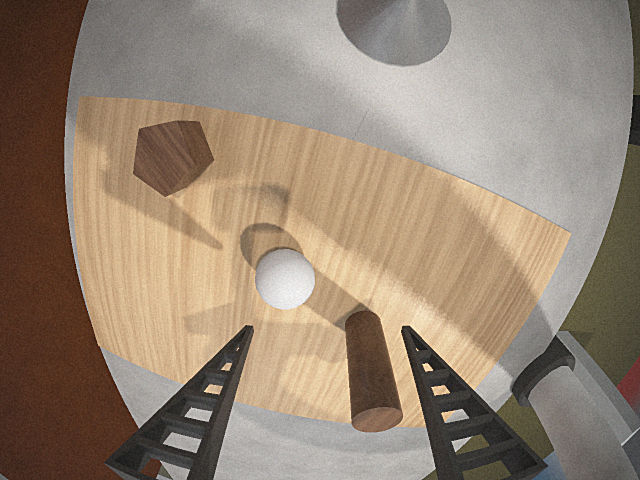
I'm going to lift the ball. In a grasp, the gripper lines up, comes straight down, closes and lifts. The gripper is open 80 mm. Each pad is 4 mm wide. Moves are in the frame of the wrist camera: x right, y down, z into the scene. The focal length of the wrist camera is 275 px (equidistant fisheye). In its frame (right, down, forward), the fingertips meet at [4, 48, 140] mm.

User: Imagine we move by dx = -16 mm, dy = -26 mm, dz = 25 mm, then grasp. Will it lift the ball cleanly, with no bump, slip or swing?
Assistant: Yes.

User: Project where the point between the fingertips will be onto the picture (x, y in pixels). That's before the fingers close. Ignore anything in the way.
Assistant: [300, 276]

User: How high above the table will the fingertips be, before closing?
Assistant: 18 mm
